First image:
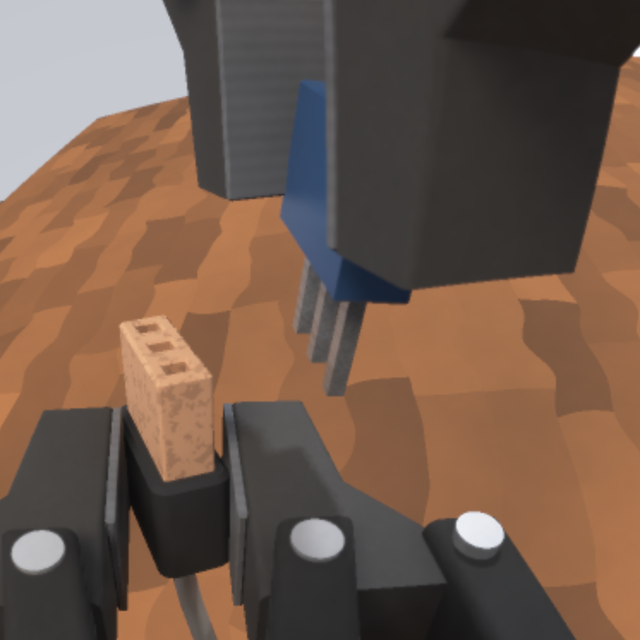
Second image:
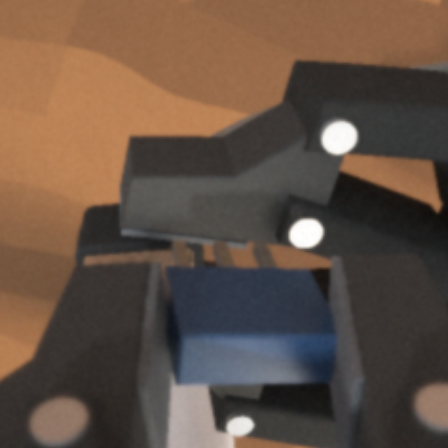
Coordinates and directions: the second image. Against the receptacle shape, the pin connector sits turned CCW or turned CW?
CW
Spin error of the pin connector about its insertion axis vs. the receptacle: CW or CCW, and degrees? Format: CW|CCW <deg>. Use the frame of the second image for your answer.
CW 10
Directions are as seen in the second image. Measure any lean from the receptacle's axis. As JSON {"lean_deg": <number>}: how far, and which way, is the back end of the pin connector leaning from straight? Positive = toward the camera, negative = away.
{"lean_deg": 5}
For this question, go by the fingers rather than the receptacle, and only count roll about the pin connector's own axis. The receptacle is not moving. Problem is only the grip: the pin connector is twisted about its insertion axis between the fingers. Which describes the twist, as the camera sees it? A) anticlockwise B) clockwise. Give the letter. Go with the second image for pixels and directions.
B
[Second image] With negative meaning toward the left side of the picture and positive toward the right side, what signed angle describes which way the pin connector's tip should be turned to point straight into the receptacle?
+7°
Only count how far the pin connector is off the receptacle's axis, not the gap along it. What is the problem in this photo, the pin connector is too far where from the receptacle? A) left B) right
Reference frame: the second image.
B
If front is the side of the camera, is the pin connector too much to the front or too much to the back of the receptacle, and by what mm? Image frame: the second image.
Too much to the front, 12.4 mm.
